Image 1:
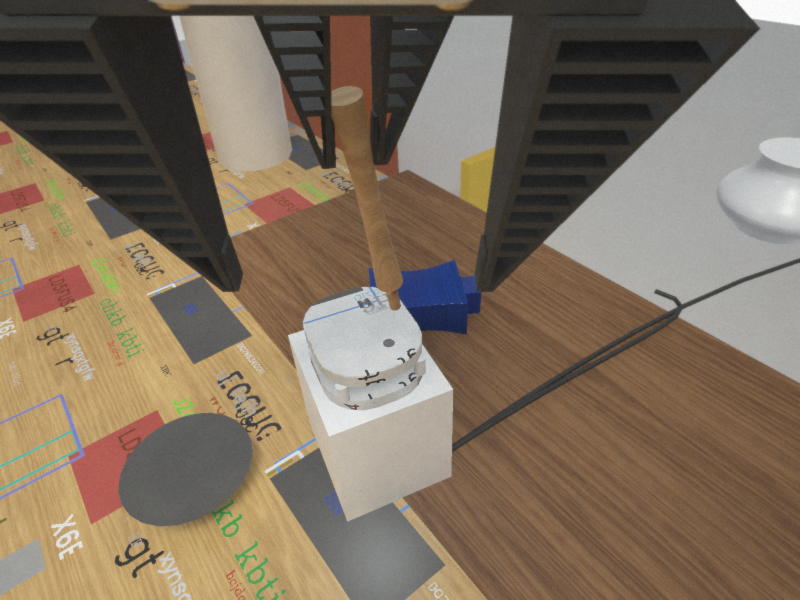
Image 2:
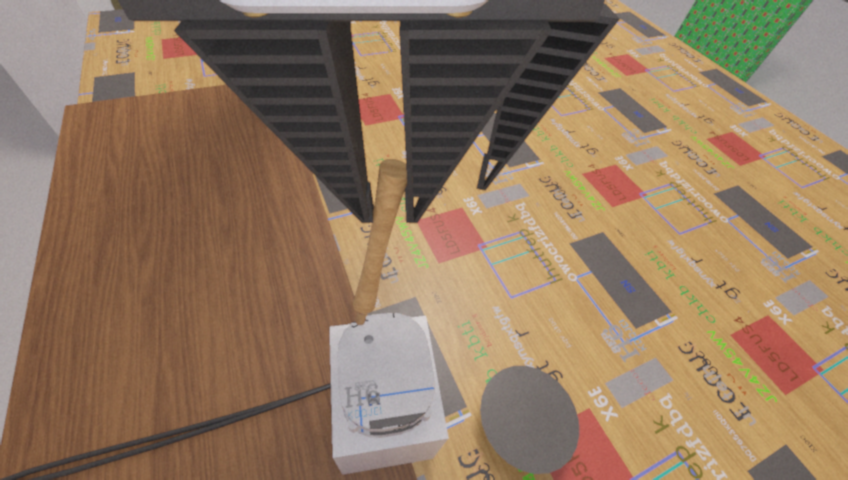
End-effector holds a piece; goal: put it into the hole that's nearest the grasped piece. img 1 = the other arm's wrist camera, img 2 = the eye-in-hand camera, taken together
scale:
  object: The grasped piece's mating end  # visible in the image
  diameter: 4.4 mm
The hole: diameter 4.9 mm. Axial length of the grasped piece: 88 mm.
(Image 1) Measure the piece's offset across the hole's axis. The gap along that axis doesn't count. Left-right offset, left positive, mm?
-4 mm

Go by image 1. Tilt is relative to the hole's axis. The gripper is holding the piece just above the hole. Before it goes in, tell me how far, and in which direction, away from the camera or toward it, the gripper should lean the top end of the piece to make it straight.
10 degrees, away from the camera

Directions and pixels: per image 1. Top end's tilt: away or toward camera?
toward

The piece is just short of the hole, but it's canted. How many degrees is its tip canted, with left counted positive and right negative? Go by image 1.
-6°
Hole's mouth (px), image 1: (388, 342)
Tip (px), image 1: (395, 306)
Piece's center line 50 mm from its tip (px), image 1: (371, 207)
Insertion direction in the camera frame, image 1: [0.05, 0.77, 0.63]
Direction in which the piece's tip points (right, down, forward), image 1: [0.15, 0.64, 0.75]
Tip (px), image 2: (360, 321)
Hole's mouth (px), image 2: (368, 339)
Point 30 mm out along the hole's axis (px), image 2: (367, 312)
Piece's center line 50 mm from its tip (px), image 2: (376, 250)
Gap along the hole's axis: 19 mm
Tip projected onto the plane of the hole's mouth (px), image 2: (361, 337)
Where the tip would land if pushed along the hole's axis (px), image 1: (397, 342)
